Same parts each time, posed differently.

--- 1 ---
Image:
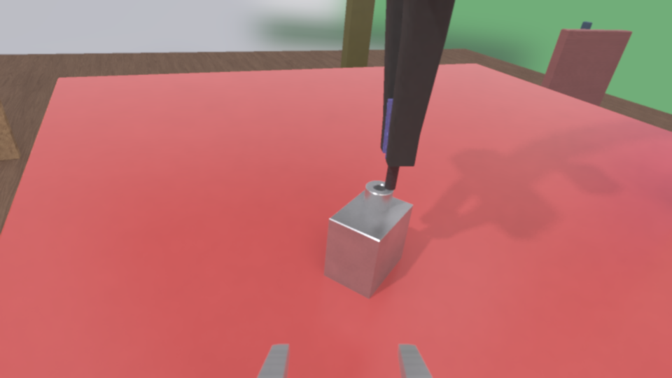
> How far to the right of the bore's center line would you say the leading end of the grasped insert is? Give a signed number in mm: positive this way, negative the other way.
6.6

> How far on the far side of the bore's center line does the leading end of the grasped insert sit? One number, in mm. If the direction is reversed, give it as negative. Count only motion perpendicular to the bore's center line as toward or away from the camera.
-3.0
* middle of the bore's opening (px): [379, 187]
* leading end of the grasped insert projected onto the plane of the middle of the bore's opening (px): [389, 191]

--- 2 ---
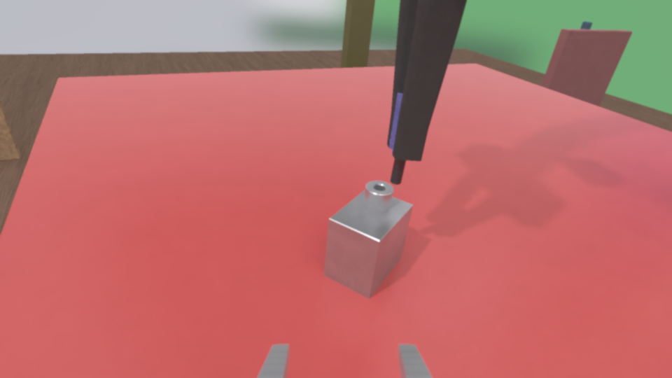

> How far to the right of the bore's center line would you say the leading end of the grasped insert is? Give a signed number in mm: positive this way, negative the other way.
9.7

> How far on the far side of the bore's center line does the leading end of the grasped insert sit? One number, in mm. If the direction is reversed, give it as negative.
2.5
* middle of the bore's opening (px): [379, 187]
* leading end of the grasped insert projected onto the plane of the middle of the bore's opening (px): [394, 187]
